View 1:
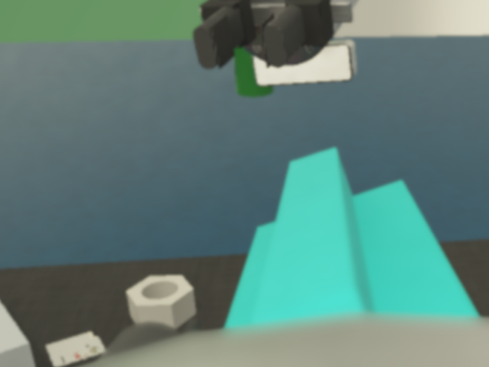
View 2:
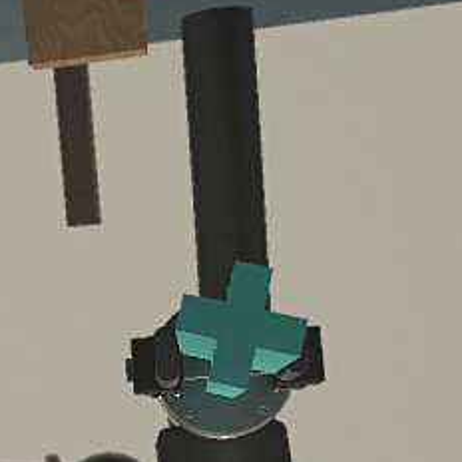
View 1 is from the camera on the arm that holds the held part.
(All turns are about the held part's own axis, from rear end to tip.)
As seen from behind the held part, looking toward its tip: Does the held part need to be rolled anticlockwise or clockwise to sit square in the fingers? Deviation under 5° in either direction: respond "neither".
clockwise
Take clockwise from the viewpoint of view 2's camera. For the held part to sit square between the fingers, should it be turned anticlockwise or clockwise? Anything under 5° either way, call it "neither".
anticlockwise
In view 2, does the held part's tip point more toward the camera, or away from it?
toward
